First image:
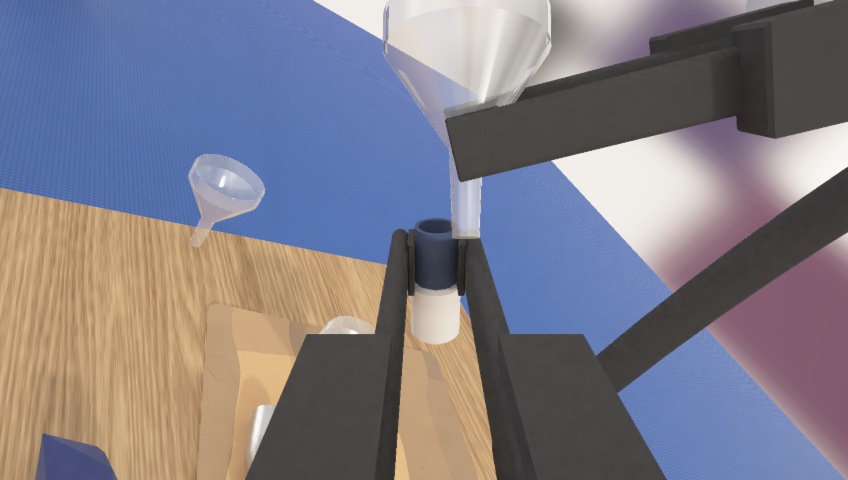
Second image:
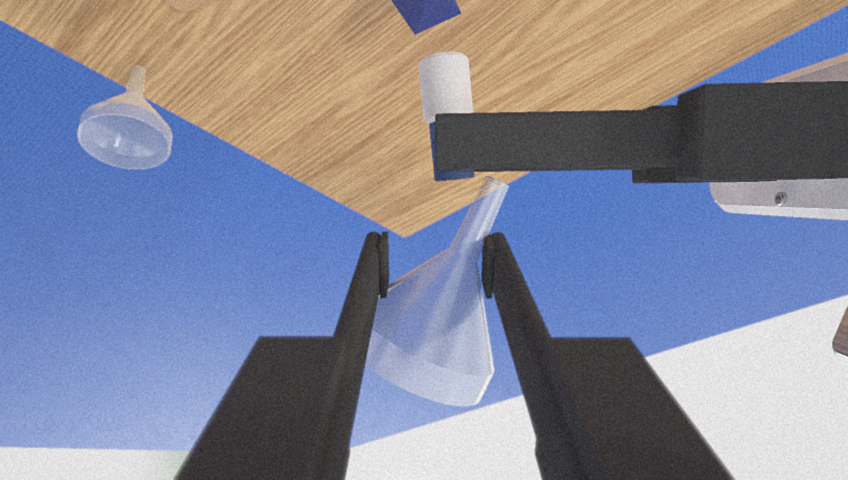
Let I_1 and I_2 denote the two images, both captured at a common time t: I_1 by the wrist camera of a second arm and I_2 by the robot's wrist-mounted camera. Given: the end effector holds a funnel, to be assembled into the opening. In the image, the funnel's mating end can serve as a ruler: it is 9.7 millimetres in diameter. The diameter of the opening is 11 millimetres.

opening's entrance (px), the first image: (436, 226)
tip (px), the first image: (465, 237)
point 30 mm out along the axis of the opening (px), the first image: (437, 129)
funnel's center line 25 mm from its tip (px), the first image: (465, 152)
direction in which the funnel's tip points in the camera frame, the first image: [-0.01, 1.00, -0.10]
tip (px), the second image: (497, 180)
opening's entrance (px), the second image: (454, 179)
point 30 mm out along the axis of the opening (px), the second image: (463, 268)
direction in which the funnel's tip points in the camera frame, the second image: [0.42, -0.91, -0.08]
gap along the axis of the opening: 2 mm
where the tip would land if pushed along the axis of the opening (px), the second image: (497, 174)
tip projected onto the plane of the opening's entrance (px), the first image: (465, 244)
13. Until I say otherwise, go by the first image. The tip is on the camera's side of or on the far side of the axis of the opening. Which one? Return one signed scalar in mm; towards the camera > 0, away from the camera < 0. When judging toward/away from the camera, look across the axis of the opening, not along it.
13
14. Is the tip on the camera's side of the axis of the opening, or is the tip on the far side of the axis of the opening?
camera's side
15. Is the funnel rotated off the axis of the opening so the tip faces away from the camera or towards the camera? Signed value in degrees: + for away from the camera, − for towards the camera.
-30
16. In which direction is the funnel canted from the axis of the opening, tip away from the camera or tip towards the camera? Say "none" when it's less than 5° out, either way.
towards
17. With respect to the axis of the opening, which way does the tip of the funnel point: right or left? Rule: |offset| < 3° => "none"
none
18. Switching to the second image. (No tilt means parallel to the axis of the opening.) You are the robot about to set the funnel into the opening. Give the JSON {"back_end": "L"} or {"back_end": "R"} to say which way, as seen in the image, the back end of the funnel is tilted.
{"back_end": "L"}
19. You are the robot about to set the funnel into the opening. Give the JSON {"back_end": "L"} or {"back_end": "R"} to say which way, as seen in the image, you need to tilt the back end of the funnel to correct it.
{"back_end": "R"}
